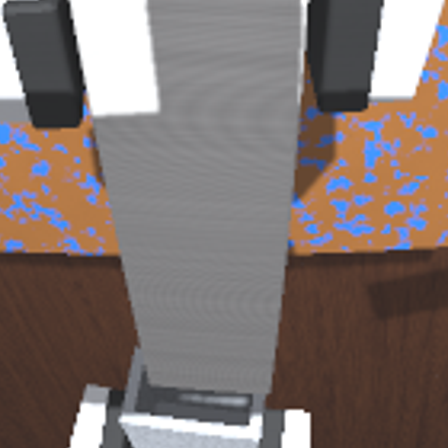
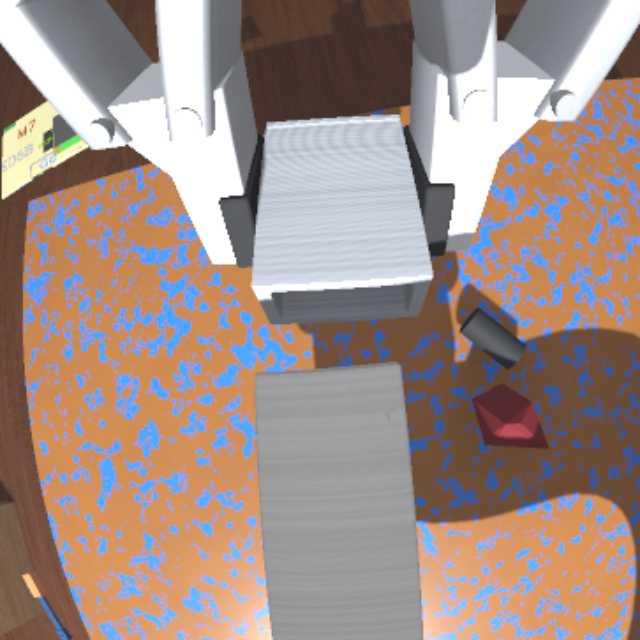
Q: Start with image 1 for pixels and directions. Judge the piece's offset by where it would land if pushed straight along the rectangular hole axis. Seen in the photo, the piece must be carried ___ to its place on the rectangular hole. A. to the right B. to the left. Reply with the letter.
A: B

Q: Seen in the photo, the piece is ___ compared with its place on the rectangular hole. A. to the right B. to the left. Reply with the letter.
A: A

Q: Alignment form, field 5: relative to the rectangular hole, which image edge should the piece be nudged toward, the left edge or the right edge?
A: Left edge

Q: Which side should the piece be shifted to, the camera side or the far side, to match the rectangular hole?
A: The camera side, 2.5 mm.

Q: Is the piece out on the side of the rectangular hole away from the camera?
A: Yes

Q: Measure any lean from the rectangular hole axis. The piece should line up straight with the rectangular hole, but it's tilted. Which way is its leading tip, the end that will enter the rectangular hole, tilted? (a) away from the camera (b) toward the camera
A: b
